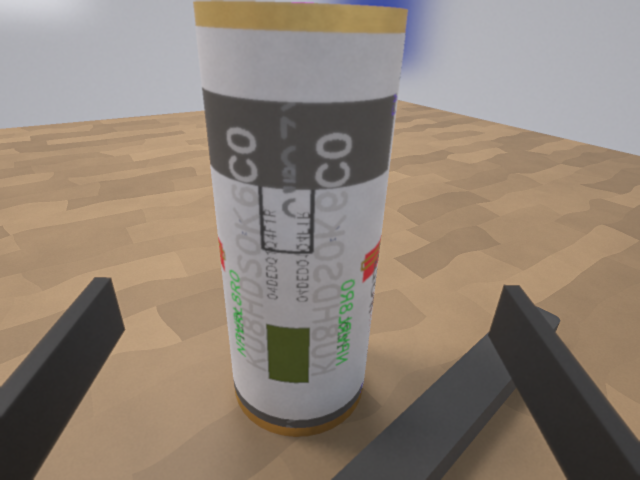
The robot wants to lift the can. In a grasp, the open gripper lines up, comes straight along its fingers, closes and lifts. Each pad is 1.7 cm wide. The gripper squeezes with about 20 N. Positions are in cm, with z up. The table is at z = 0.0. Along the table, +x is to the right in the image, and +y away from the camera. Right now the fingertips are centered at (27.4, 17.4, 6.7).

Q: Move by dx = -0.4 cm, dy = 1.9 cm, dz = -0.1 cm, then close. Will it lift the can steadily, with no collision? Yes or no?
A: No

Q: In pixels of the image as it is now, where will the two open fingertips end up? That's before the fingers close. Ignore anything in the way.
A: (134, 266) and (455, 272)

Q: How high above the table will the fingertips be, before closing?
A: 6.6 cm
